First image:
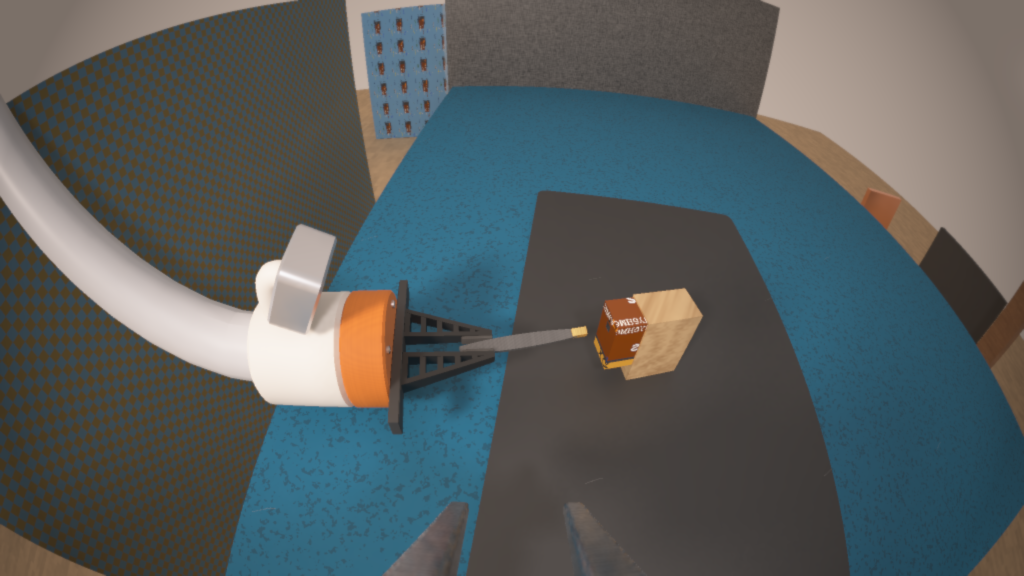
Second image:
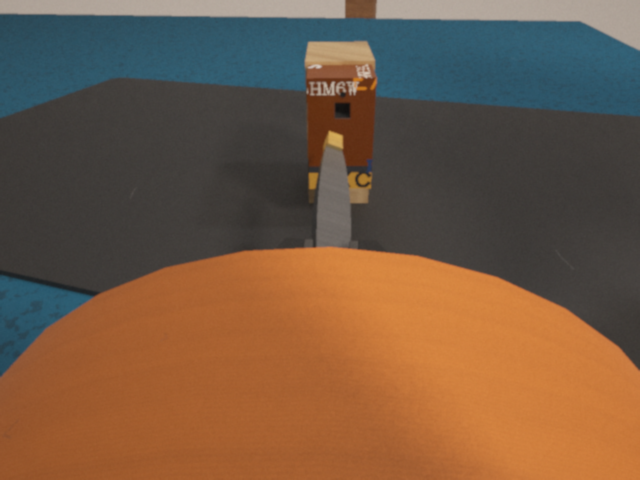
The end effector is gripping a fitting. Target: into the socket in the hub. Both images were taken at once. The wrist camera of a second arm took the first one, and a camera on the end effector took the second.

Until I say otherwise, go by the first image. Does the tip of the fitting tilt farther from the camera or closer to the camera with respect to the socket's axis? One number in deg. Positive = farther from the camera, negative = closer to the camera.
-5
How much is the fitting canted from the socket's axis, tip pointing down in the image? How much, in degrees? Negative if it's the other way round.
-2
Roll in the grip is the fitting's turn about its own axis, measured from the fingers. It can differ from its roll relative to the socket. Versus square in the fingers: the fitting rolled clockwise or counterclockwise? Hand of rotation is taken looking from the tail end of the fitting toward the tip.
Clockwise
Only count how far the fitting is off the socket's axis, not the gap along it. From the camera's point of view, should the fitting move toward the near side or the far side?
Toward the near side.
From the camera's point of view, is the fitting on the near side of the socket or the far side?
The far side.
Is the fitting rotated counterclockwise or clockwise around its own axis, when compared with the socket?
Clockwise
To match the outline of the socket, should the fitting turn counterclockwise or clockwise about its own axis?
Counterclockwise
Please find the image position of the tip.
[586, 331]
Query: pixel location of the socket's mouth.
[608, 326]
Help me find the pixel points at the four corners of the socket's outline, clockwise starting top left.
[607, 320], [610, 327], [608, 332], [605, 326]
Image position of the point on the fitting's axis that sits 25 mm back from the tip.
[547, 337]
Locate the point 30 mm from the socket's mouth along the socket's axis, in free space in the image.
[561, 332]
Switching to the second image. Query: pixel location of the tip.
[333, 139]
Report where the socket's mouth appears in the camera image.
[342, 110]
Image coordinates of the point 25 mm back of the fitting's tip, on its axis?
[332, 177]
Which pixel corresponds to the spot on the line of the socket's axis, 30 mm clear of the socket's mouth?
[345, 141]
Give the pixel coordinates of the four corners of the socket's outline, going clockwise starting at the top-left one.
[335, 103], [350, 102], [349, 117], [335, 118]
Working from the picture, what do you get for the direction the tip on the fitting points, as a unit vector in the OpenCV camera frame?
[0.03, -0.61, 0.79]
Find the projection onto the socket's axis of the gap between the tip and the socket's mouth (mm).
13
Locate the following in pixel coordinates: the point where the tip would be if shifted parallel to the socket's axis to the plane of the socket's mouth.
[332, 126]
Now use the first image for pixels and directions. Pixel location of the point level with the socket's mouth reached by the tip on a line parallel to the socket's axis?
[604, 328]
